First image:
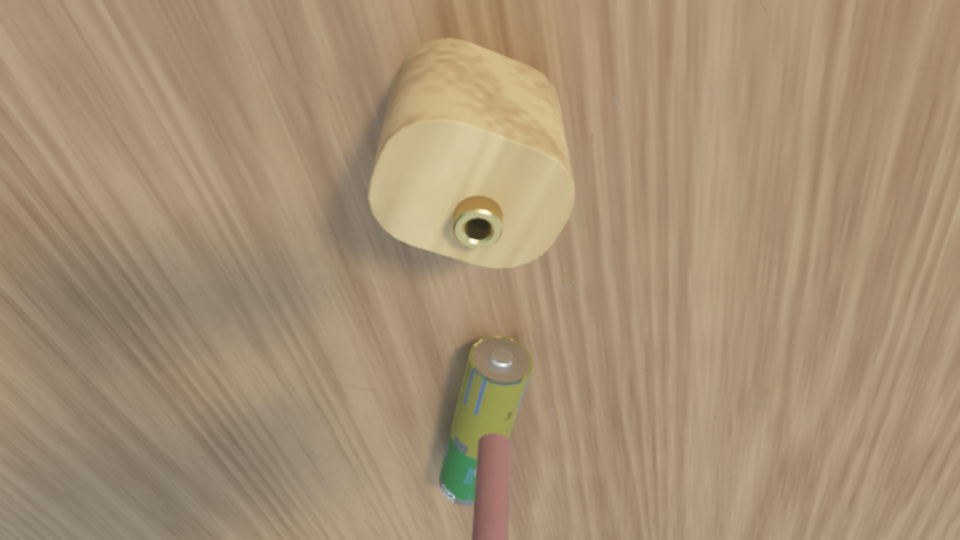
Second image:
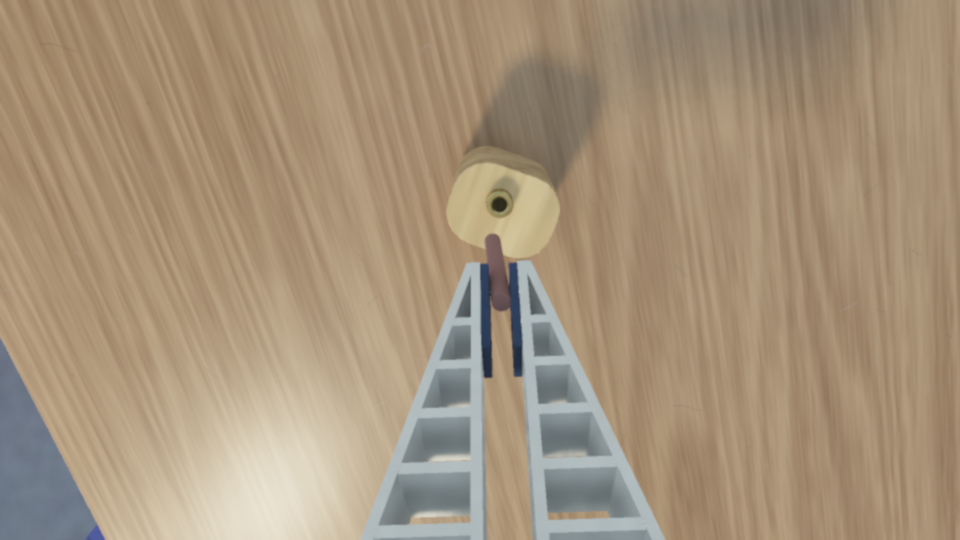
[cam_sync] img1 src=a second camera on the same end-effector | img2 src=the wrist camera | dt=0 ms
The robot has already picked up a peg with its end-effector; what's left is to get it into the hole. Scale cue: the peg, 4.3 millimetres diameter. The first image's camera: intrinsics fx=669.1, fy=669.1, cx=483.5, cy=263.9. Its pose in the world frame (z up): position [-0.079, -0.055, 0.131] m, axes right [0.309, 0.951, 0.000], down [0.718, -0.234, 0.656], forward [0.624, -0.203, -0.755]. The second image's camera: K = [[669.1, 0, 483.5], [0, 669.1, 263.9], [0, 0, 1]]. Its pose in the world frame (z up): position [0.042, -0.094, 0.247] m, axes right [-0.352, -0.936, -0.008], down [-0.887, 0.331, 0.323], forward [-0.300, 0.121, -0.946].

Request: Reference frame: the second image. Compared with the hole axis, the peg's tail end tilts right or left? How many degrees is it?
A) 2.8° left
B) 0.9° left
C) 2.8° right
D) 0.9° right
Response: C
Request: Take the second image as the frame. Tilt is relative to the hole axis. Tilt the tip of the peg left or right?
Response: Right
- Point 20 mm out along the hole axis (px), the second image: (500, 221)
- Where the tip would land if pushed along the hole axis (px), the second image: (491, 201)
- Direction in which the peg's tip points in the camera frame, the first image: [0.05, -0.59, 0.81]
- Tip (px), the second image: (492, 240)
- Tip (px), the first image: (494, 443)
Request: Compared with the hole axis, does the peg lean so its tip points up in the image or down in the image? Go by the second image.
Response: Up
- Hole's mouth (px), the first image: (477, 230)
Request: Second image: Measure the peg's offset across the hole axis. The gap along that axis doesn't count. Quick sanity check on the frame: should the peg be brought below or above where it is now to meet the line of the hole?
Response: Below
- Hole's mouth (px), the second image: (499, 205)
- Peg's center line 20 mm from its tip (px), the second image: (497, 272)
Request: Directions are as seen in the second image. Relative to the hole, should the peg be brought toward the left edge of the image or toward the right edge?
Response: It should be brought toward the right edge.
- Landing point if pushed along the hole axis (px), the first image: (491, 236)
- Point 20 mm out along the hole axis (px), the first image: (477, 308)
